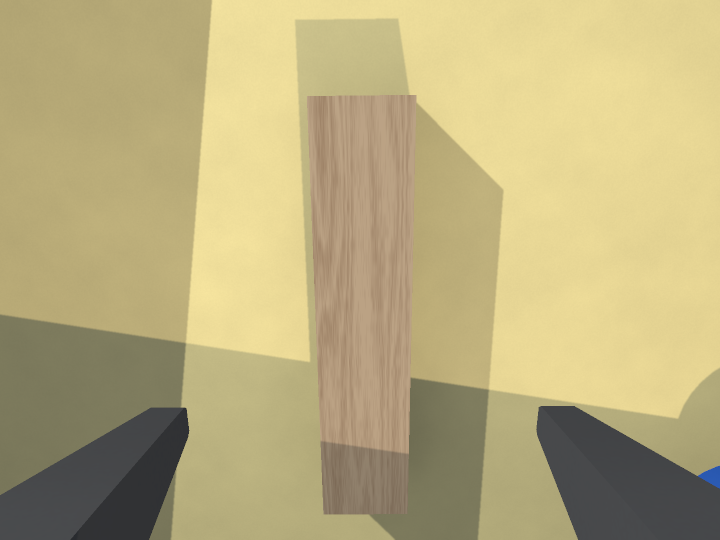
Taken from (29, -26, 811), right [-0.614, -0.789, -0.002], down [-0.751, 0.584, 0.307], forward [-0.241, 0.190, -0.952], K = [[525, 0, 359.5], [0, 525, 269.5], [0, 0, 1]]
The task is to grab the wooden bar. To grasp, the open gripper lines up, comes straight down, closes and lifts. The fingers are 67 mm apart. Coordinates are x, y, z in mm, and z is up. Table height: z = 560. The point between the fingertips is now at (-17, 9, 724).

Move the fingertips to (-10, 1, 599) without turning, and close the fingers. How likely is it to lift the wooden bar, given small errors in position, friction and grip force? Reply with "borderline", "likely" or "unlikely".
unlikely
